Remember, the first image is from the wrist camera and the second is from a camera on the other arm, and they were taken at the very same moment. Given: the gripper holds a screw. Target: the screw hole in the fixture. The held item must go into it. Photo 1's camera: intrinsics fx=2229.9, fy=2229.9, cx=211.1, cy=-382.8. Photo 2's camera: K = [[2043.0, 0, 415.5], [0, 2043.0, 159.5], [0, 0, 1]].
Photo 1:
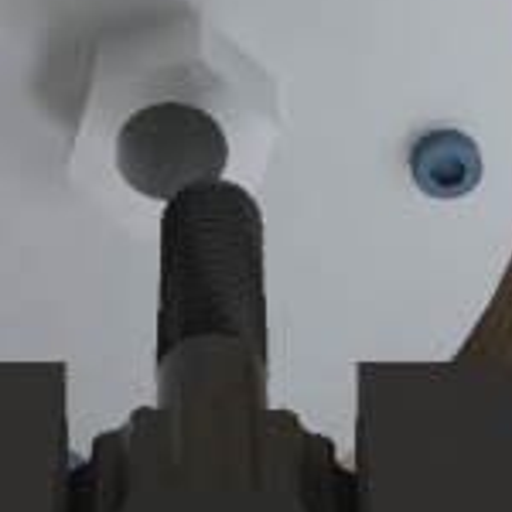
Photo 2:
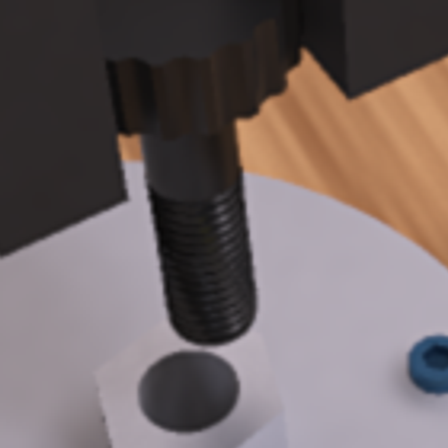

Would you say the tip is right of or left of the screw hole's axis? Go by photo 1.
right
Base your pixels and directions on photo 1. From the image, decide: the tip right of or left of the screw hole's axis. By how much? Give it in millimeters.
right, 3.3 mm
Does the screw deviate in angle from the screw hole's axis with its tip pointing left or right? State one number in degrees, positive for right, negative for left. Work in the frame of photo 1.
0
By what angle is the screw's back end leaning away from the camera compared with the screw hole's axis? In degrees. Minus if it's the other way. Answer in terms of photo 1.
0
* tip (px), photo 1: (212,219)
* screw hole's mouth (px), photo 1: (171,152)
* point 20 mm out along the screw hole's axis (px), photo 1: (166,305)
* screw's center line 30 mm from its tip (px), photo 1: (212,491)
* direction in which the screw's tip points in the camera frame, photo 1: [0.00, -0.33, 0.94]
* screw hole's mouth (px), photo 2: (188,390)
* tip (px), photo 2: (213,313)
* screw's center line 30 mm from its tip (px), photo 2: (179,69)
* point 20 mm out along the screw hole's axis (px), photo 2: (165,247)
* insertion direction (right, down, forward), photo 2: [0.01, 0.67, 0.74]
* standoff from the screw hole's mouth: 9.2 mm
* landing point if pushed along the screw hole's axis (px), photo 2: (221,375)
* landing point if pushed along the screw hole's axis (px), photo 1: (211,153)
